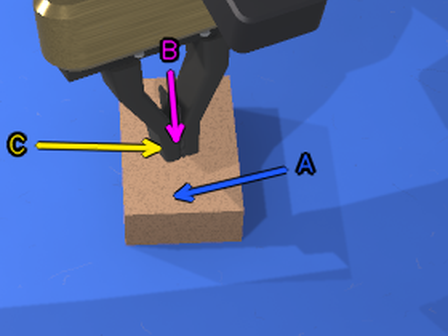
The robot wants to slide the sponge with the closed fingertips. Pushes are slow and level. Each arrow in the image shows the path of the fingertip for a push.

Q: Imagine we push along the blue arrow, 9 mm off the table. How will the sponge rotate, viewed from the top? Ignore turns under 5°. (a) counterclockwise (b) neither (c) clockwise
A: c
